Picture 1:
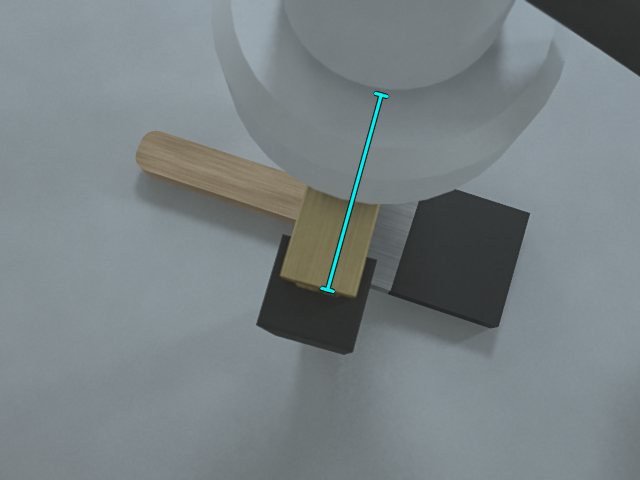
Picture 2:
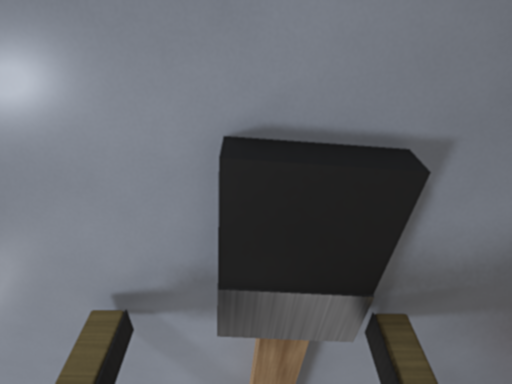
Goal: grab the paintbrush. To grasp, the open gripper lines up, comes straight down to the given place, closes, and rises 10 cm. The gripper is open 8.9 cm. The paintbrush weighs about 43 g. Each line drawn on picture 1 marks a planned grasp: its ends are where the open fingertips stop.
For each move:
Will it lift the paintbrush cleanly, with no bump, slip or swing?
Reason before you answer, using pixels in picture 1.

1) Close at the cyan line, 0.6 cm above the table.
Open fingertips: [327, 289] and [381, 94]
Way in: clear.
The fingers overlap it by 0.7 cm from their tips.
Width at the pads: 4.8 cm
Once gripped, the pads press on it head-on.
Weight: about 43 g
Center of mass: [359, 221], 0.4 cm horizontally from the middle of where it's gripped
The pads can hold that.
Answer: Yes
